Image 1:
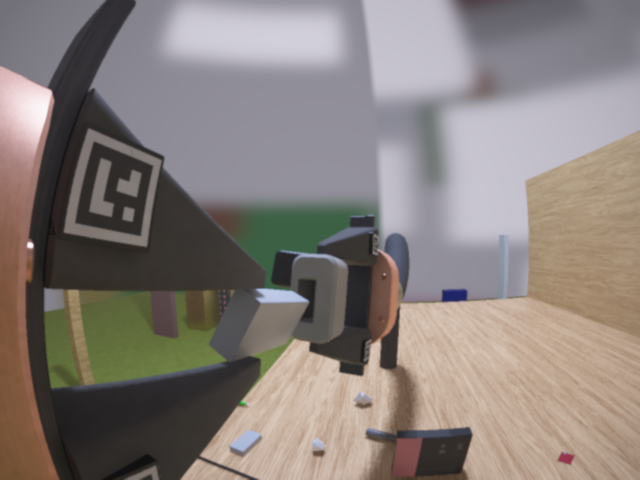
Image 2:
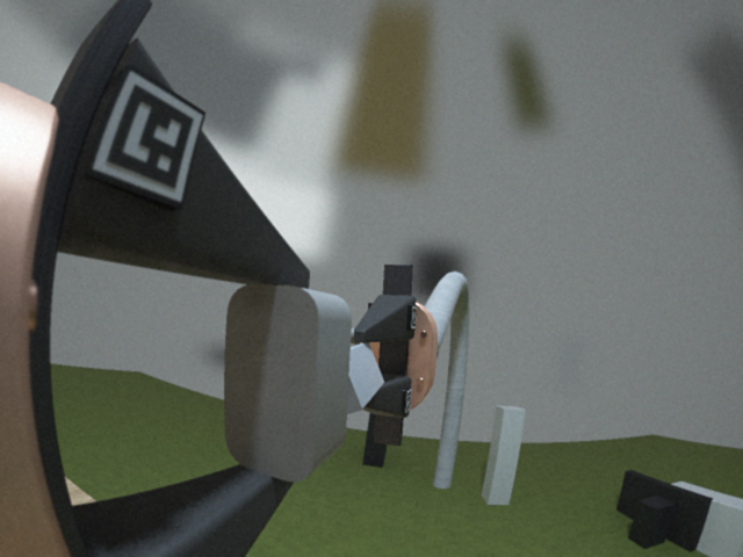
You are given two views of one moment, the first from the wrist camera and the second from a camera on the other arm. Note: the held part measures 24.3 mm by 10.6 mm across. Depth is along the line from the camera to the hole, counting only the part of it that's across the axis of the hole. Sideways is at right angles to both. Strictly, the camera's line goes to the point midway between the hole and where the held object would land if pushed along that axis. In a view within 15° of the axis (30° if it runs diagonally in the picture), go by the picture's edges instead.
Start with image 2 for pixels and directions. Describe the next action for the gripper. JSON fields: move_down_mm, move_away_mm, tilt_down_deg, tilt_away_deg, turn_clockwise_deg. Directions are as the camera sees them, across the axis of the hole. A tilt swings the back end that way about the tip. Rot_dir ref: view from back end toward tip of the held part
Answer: {"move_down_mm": -4.8, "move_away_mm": -5.7, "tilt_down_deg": 4, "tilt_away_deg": -2, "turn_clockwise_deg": -24}
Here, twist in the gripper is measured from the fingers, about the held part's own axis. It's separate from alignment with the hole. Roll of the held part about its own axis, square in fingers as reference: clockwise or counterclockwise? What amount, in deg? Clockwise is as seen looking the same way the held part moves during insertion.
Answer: 25 degrees clockwise
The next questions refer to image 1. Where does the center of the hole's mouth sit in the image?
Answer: [304, 300]
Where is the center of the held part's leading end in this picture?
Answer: [288, 317]
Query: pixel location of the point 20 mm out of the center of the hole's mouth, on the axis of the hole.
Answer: [289, 302]
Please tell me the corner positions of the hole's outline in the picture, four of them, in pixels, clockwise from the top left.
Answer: [297, 278], [315, 280], [312, 323], [294, 321]
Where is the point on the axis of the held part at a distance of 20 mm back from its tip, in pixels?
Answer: [270, 320]
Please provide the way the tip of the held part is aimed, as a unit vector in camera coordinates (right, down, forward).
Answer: [0.28, 0.20, 0.94]
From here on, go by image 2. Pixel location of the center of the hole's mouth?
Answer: [319, 379]
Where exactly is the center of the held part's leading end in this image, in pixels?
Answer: [339, 385]
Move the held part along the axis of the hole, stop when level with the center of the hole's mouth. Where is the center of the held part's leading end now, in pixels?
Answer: [311, 399]
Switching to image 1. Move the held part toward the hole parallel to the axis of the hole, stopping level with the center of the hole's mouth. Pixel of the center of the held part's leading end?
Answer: [308, 313]
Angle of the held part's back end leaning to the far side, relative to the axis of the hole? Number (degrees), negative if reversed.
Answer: -4
